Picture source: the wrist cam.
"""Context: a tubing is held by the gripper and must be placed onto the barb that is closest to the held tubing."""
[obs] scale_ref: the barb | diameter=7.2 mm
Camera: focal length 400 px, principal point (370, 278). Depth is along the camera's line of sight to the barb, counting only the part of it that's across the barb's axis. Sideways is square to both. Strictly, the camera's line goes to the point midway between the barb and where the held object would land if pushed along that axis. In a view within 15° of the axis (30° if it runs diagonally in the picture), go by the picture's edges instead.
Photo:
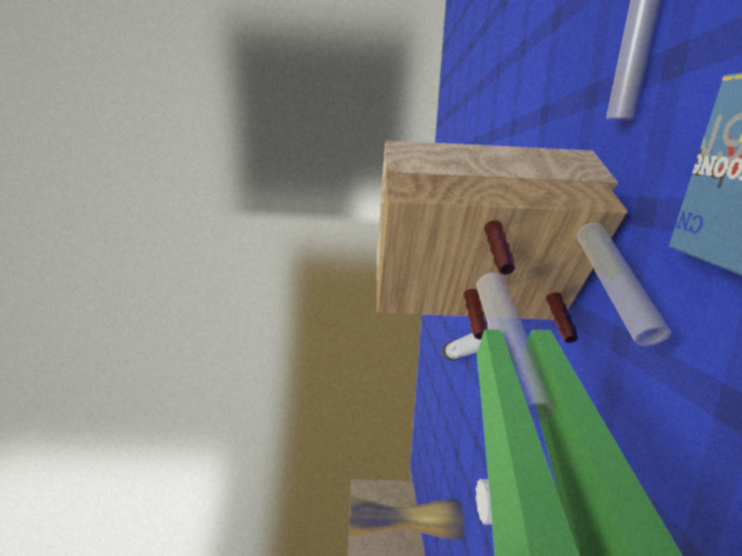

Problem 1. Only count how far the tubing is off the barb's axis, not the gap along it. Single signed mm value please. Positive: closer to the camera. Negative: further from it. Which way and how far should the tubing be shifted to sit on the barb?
2.8

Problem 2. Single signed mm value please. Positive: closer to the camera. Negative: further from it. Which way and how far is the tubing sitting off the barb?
-2.8

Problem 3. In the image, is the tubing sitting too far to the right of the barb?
No

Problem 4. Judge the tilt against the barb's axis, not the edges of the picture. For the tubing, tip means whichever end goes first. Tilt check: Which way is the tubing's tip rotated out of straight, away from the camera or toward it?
The tip is rotated 3° away from the camera.

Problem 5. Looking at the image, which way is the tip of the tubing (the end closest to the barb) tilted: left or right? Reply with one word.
left

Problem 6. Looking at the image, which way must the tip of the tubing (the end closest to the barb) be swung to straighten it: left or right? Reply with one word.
right

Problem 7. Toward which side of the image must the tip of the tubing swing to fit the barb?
Right
